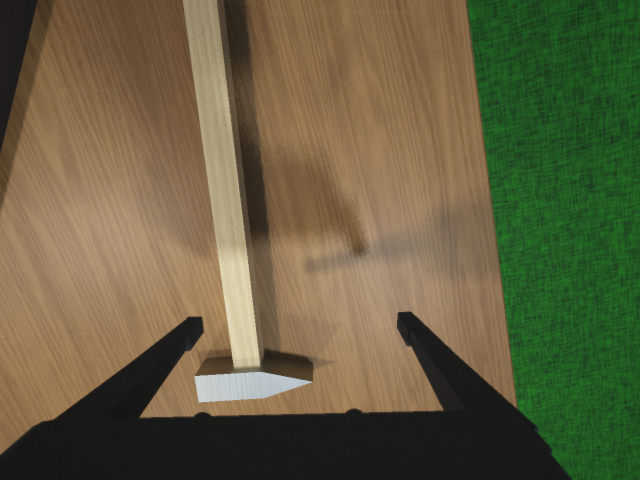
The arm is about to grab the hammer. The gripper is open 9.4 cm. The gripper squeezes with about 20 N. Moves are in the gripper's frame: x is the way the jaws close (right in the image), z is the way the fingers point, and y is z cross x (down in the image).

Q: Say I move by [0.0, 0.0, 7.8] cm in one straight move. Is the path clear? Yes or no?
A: No

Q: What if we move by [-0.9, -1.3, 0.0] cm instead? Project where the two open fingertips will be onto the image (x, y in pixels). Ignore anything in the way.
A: [180, 300] and [378, 296]

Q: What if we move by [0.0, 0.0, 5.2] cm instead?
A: [233, 286] and [377, 283]
